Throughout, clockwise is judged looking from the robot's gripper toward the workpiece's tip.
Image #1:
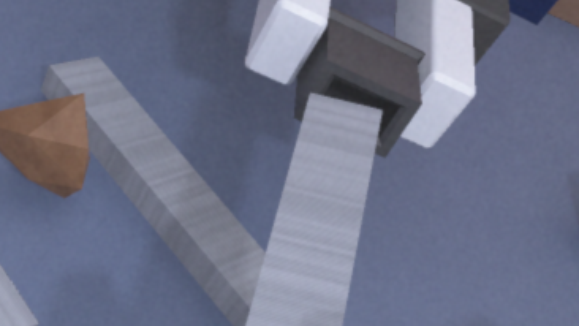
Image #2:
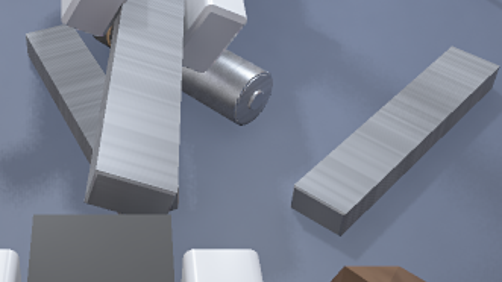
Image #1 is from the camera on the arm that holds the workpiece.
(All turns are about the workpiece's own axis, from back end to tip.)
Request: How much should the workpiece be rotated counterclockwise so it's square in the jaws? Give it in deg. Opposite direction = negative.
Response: 9

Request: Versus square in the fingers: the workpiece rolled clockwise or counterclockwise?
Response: clockwise
